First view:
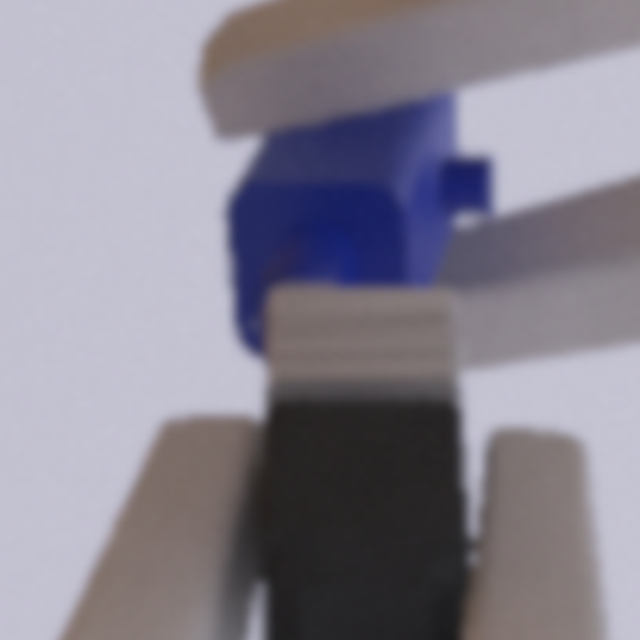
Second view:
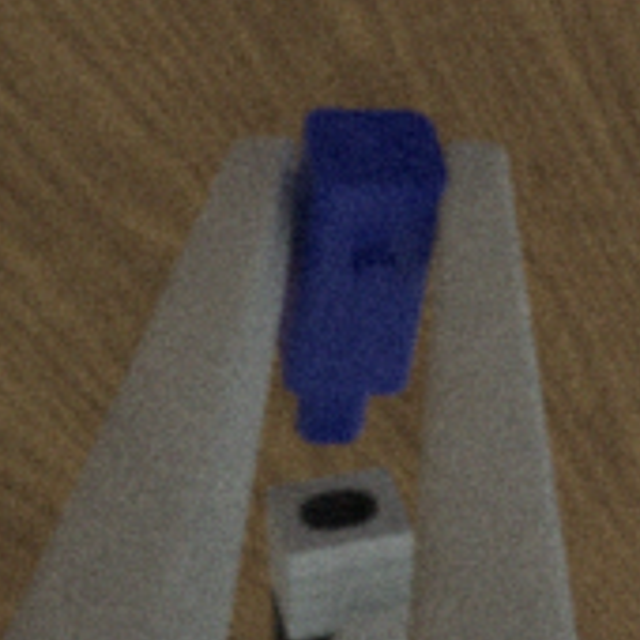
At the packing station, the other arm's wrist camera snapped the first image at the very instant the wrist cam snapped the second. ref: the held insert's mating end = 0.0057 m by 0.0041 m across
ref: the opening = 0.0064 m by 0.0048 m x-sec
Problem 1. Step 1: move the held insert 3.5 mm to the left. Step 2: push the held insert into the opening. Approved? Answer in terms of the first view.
Not yet. That move goes the wrong way. Swing the held insert's rear end 9 degrees to the left and 7 degrees nearer to the camera, pivoting on its tip. Twist it 4 degrees anticlockwise, as seen from its rear end. Move the held insert 3.5 mm to the right. Then push it straight in.
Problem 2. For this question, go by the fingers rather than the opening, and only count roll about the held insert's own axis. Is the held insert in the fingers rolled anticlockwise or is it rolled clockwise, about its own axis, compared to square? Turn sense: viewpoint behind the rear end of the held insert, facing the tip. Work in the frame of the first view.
Anticlockwise
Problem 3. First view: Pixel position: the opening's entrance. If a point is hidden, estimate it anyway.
(362, 384)
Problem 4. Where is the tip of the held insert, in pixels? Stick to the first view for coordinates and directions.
(291, 329)
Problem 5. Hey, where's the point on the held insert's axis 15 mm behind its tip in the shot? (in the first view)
(339, 229)
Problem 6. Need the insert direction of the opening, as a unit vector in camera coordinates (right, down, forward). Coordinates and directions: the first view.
[0.11, 0.52, -0.84]
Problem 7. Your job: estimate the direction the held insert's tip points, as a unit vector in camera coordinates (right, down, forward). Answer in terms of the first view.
[-0.04, 0.42, -0.91]
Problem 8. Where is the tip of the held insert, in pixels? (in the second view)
(328, 428)
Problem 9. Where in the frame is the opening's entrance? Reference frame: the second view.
(338, 509)
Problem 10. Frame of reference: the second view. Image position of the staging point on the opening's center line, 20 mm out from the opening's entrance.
(332, 307)
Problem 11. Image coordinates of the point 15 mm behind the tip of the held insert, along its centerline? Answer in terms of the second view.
(351, 291)
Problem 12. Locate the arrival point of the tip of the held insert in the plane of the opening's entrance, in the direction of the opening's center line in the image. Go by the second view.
(330, 483)
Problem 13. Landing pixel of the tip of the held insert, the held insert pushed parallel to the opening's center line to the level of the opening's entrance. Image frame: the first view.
(290, 385)
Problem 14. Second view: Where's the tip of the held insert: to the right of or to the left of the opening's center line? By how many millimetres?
0.6 mm left
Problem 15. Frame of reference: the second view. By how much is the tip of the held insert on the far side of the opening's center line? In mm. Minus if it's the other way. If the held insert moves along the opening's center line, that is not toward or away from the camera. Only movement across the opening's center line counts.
+3.4
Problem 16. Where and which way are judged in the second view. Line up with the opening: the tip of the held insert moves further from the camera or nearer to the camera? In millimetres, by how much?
3.4 mm nearer
